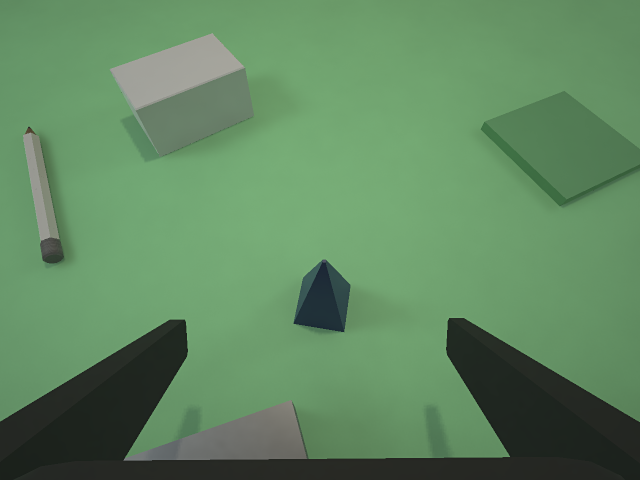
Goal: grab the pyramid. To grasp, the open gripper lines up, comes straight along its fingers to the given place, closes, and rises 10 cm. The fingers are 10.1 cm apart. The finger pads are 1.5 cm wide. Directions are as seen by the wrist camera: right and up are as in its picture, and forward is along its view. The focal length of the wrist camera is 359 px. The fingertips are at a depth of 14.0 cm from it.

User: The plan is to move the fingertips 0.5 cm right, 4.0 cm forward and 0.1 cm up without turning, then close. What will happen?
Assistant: The fingers miss it, and close on air.

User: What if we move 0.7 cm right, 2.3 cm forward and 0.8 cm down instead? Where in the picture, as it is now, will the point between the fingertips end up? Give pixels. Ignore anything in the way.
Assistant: (333, 339)

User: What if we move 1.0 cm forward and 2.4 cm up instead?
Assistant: (317, 271)
